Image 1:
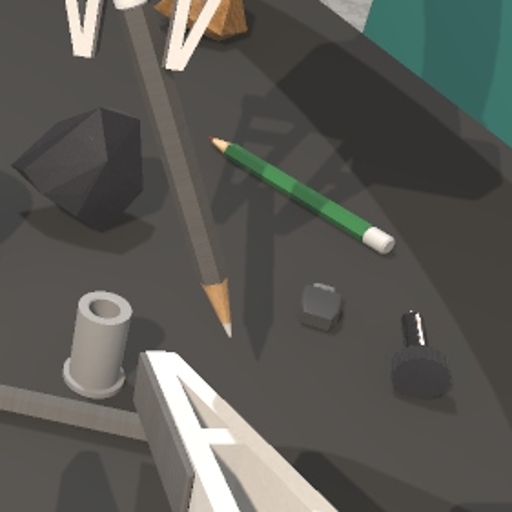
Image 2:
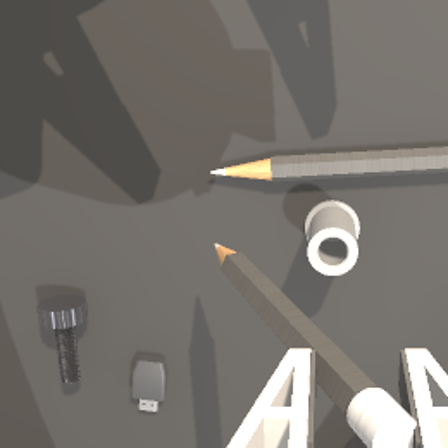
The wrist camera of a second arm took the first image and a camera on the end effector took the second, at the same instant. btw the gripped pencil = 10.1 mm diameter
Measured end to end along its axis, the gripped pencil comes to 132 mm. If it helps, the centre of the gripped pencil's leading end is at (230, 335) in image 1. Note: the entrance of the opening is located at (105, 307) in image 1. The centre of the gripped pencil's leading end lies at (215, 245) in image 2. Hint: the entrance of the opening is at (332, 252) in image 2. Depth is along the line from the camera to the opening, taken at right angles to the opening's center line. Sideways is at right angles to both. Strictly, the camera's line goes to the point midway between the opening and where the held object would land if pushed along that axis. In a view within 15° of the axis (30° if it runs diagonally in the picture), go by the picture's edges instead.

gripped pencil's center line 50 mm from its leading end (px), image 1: (193, 210)
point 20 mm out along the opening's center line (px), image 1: (112, 262)
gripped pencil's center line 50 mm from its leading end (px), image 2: (260, 292)
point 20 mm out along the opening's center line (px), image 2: (333, 270)
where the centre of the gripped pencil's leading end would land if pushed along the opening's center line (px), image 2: (217, 242)
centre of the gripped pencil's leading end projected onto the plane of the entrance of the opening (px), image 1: (228, 341)
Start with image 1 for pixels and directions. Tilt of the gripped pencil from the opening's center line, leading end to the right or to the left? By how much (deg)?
right, 24°
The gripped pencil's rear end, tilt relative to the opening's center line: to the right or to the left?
left
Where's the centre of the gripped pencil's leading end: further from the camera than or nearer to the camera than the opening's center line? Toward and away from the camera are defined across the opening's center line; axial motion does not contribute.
nearer
